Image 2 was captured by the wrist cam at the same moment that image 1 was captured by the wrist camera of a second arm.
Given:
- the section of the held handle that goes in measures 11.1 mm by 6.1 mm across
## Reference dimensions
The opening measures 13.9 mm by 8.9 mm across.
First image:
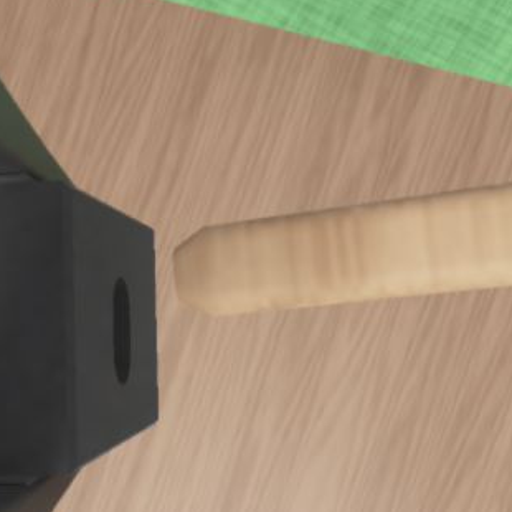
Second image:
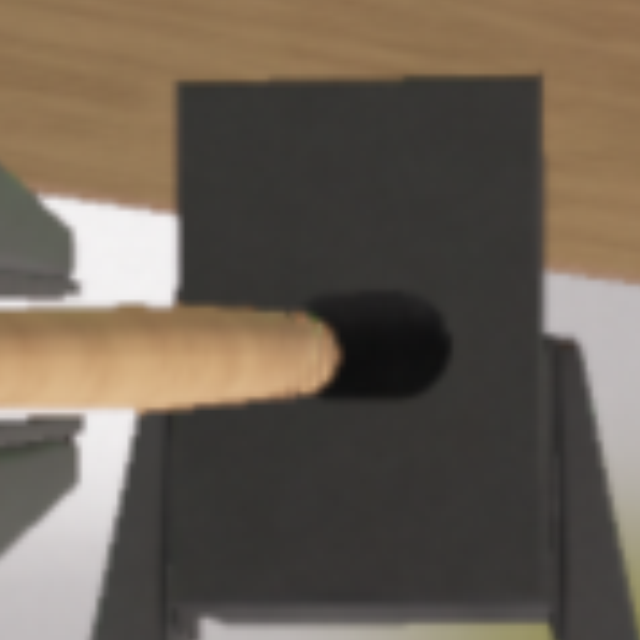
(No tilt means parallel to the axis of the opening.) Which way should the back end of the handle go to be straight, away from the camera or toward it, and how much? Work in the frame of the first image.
Away from the camera, 8 degrees.
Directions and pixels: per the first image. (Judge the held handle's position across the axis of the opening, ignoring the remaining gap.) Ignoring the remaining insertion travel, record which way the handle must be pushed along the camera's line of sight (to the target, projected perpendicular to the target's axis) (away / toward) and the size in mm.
Away, 1.5 mm
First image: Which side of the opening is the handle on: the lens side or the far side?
the lens side
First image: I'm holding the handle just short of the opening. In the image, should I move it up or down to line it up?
down
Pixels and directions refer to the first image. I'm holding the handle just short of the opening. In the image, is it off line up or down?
up
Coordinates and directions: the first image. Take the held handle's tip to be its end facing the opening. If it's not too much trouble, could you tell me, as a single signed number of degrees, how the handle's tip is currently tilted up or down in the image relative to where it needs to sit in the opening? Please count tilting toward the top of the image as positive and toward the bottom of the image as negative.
-4°
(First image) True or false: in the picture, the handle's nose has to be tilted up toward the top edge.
True
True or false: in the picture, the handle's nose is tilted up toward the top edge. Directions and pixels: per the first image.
False
